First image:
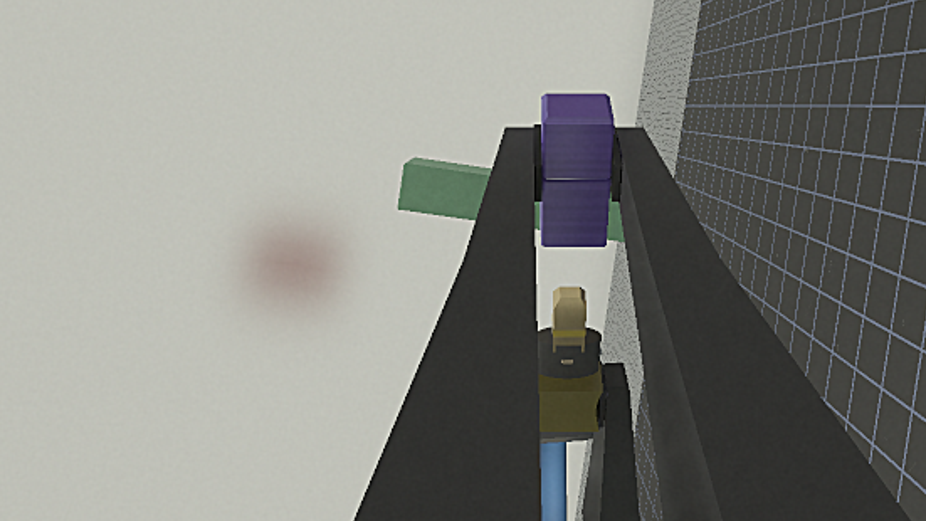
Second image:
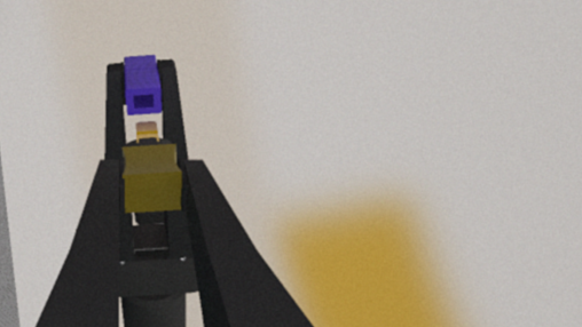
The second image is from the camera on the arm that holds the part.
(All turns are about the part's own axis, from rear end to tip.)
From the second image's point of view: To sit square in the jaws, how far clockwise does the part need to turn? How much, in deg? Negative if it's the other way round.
+4
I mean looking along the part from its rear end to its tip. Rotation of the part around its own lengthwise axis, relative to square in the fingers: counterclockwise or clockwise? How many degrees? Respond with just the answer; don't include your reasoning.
counterclockwise, 4°
